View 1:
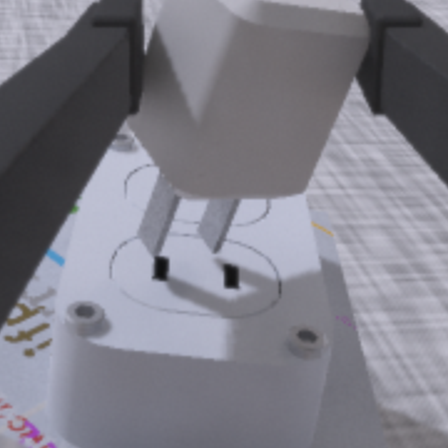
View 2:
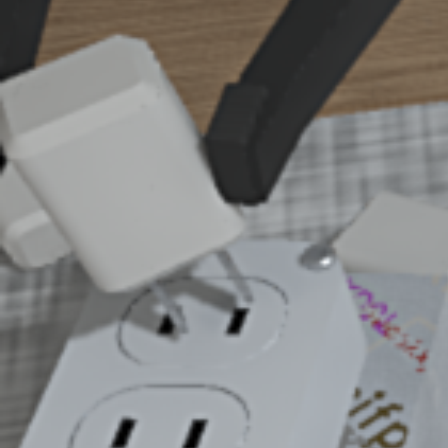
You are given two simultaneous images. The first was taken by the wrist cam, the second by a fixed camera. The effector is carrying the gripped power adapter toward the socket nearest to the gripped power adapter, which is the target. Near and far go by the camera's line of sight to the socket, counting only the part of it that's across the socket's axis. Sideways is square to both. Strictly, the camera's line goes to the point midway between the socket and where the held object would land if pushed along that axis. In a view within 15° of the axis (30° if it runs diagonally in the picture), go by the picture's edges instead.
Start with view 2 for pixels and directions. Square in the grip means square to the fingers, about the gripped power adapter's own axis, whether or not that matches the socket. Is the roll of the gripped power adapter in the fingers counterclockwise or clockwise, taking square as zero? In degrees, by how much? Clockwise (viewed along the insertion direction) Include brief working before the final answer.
Across its tip, its midline runs from (179, 326) to (251, 293)
Square in the fingers, that would run from (180, 315) to (251, 304)
So it's rolled about 29° counterclockwise
Answer: counterclockwise, 29°

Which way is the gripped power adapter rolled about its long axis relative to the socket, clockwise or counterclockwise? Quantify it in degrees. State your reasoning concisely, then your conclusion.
Across its tip, its midline runs from (179, 326) to (251, 293)
Matched to the socket, that would run from (180, 314) to (251, 305)
So it's rolled about 29° counterclockwise
Answer: counterclockwise, 29°

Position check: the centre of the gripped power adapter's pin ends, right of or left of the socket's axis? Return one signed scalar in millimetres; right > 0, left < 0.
+2.7

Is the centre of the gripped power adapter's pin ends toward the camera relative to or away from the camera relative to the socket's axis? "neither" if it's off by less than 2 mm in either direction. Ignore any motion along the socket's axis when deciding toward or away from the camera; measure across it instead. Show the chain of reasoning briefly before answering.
View 2: tip at (215, 309), socket at (203, 320)
View 1: tip at (177, 245), socket at (196, 272)
Let g be the gap along the axis, d the offset away from view 2's camera, and s the offset to the right in view 2
s ≈ 2.7 mm
In view 2 it looks 1.2 mm out along the axis: 0.75 g + 0.66 d = 1.2
In view 1 it looks 4.2 mm out along the axis: 0.83 g - 0.46 d - 0.3 s = 4.2
Solving: g = 4.3 mm, d = -3.1 mm
Answer: toward

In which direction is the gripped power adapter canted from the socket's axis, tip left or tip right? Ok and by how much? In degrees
right, 9°

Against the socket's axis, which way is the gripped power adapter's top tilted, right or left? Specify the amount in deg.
left, 9°

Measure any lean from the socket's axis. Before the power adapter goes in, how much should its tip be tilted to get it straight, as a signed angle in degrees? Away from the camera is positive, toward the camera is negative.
+8°

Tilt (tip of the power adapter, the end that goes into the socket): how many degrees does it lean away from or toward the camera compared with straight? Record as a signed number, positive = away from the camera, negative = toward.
-8°
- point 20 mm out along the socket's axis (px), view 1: (210, 173)
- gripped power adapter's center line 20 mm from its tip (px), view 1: (214, 151)
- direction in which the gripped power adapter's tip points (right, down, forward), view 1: [-0.32, 0.88, 0.34]
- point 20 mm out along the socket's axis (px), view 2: (171, 244)
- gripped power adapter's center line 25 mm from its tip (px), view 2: (150, 208)
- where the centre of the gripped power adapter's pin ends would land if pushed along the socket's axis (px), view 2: (222, 326)
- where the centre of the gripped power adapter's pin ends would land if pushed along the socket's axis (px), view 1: (175, 265)
